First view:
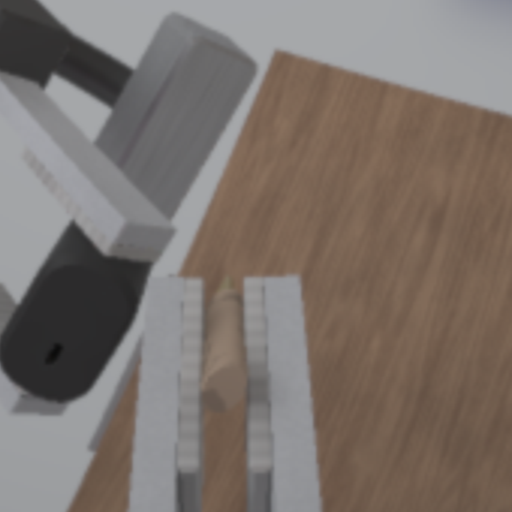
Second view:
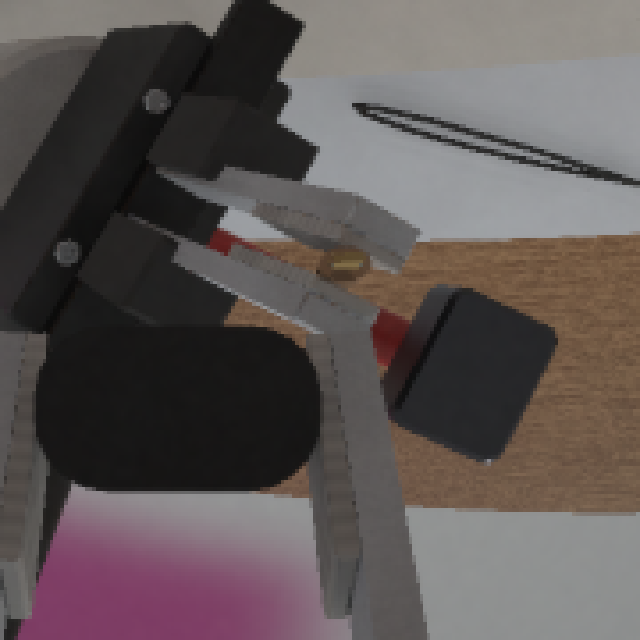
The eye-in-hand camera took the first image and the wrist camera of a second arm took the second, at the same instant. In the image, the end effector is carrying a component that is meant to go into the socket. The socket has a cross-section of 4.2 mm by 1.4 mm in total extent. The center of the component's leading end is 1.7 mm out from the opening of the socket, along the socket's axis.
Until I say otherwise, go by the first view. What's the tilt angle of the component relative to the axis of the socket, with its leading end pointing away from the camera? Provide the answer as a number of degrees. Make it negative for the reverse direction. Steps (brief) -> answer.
Leading end at (223, 287)
30 mm back along its center line: (224, 364)
If it were straight, that would be at (212, 386)
The difference has a component of 23.6 px nearer to the camera
At about 7.83 px/mm, that's 23.6 / 7.83 = 3.0 mm
Its rear end leans asin(3.0 / 30) = 6° that way, so its leading end points further from the camera
=> +6
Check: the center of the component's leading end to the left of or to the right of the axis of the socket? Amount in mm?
right, 20.0 mm
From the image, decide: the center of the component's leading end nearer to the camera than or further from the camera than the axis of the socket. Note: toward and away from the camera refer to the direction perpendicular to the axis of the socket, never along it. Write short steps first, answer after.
Leading end at (223, 287), socket at (53, 354)
Gap along the axis ≈ 1.7 mm
Pushed straight in, it lands at (224, 283)
Its miss has a component of 118.1 px nearer to the camera
Scale that way ≈ 6.1 px/mm
Offset = 118.1 / 6.1 = 19.4 mm
=> nearer
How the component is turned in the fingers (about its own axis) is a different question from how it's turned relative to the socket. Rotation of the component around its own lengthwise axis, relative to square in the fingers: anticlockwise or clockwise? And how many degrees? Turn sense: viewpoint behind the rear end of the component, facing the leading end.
clockwise, 29 degrees
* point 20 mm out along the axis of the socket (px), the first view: (22, 418)
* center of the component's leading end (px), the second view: (348, 257)
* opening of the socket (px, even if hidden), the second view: (142, 394)
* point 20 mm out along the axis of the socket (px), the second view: (146, 387)
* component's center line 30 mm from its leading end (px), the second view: (339, 273)
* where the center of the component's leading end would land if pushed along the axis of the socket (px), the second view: (350, 256)
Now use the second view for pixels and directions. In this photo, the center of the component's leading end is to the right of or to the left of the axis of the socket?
right
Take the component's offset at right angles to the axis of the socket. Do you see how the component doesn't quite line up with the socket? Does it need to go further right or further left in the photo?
It needs to go further left.
